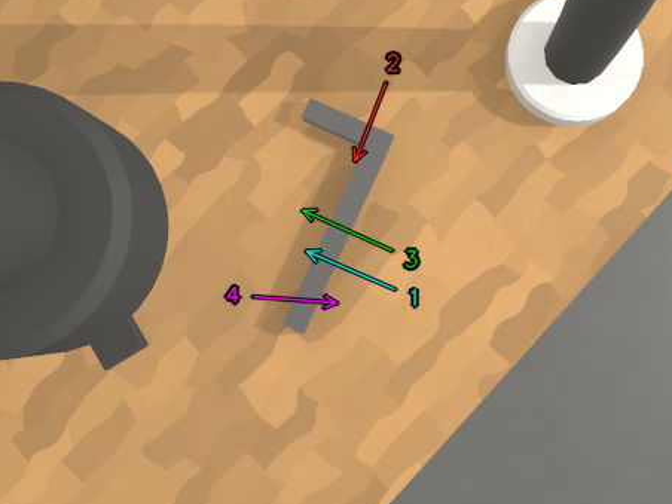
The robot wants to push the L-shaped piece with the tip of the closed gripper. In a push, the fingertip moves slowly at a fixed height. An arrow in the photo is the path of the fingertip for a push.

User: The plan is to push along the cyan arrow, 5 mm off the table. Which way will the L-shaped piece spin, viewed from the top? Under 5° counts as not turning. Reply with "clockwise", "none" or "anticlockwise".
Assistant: clockwise
